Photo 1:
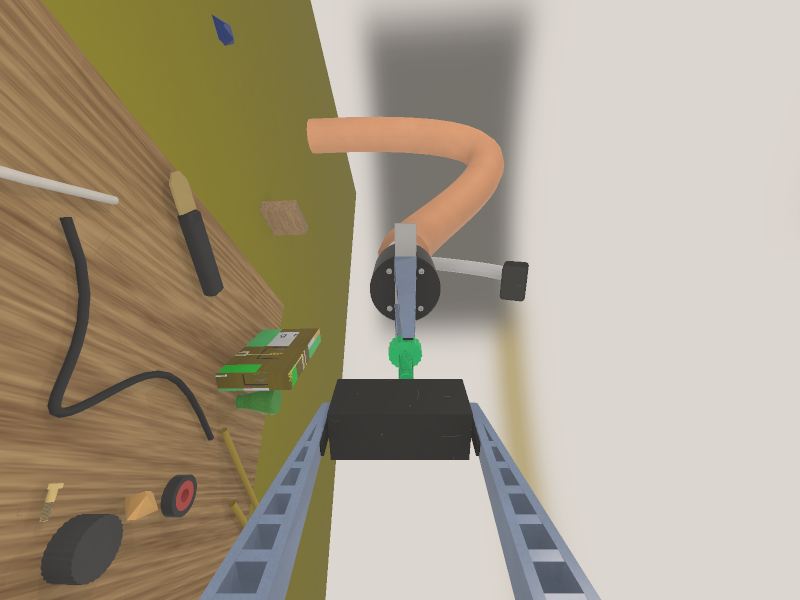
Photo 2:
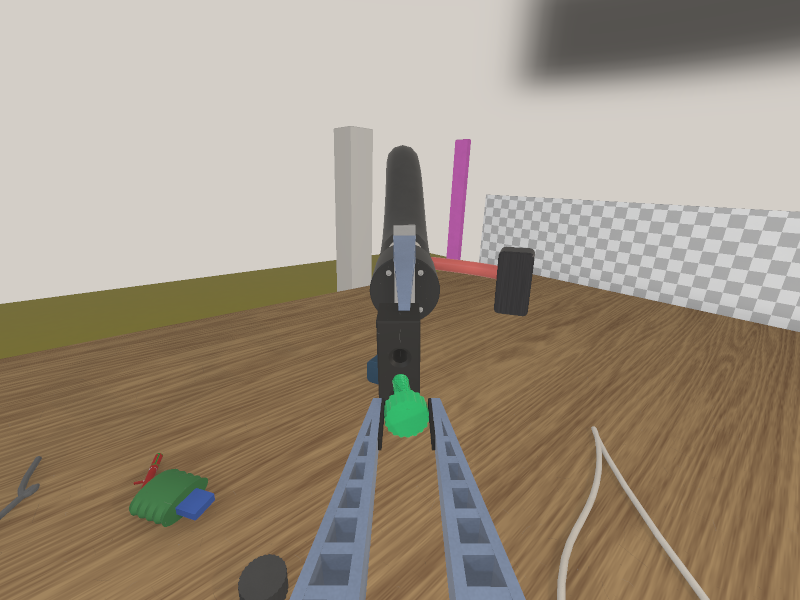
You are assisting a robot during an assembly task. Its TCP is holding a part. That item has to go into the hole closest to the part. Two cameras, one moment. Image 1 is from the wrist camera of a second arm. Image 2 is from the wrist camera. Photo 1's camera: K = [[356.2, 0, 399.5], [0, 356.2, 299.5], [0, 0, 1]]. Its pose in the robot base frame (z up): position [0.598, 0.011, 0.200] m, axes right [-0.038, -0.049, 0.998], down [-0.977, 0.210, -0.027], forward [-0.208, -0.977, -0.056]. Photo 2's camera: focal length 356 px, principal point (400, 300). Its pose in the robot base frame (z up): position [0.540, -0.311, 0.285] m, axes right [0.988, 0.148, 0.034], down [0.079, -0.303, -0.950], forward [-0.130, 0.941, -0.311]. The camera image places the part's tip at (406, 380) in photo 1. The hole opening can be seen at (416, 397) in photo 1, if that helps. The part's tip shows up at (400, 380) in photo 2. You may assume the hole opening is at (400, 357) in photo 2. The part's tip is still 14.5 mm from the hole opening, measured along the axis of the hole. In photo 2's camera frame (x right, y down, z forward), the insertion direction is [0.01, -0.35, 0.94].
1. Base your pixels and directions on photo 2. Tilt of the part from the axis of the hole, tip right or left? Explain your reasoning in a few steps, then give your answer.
Tip at (400, 380)
20 mm back along its center line: (404, 406)
If it were straight, that would be at (399, 405)
The difference has a component of 5.2 px right
At about 2.26 px/mm, that's 5.2 / 2.26 = 2.3 mm
Its rear end leans asin(2.3 / 20) = 7° that way, so its tip points left
=> left
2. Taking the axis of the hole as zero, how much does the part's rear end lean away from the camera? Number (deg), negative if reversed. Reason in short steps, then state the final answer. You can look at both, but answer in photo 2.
Tip at (400, 380)
20 mm back along its center line: (404, 406)
If it were straight, that would be at (399, 405)
The difference has a component of 0.2 px farther from the camera
At about 1.88 px/mm, that's 0.2 / 1.88 = 0.1 mm
Its rear end leans asin(0.1 / 20) = 0° that way
=> 0
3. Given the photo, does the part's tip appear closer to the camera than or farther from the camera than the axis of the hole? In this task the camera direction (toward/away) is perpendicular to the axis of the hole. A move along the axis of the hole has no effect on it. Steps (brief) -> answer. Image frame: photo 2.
Photo 2: tip at (400, 380), hole at (400, 357)
Photo 1: tip at (406, 380), hole at (416, 397)
Let g be the gap along the axis, d the offset away from photo 2's camera, and s the offset to the right in photo 2
s ≈ 0.4 mm
In photo 2 it looks 11.2 mm out along the axis: 0.5 g + 0.87 d = 11.2
In photo 1 it looks -4.5 mm across the axis (right is positive): -1.0 d + 0.05 s = -4.5
Solving: g = 14.5 mm, d = 4.5 mm
=> farther
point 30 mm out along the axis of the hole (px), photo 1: (414, 364)
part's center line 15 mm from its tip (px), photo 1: (405, 362)
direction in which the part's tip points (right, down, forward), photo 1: [0.01, 0.45, -0.90]
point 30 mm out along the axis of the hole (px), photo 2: (399, 391)
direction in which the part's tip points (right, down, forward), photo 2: [-0.10, -0.36, 0.93]
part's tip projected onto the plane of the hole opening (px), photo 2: (400, 365)
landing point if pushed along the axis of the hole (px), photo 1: (406, 396)
